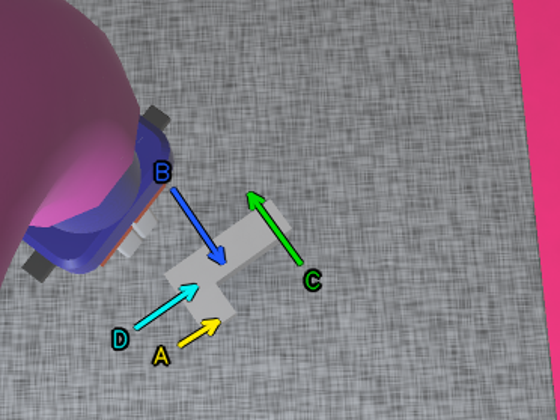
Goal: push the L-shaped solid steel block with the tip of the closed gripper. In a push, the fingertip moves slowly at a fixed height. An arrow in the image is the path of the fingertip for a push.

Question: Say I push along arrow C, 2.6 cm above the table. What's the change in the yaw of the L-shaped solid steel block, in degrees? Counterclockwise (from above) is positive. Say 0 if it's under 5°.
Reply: 42
